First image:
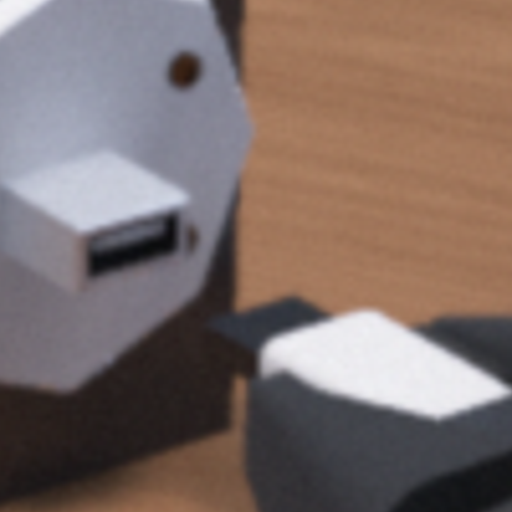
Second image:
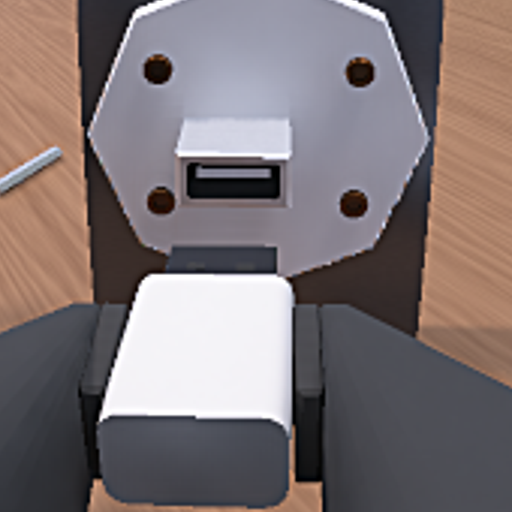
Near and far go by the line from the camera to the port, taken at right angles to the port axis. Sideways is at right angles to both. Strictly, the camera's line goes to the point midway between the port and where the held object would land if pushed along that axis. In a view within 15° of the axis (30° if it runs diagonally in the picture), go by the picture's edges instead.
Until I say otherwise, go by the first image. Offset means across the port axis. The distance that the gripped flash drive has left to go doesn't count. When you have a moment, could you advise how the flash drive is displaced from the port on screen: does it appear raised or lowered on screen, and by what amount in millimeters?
Lowered, 1.2 mm
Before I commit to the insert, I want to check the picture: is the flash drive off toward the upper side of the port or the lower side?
It's off toward the lower side in the picture.
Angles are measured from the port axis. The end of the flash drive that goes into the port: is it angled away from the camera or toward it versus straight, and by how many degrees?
Away from the camera, 2°
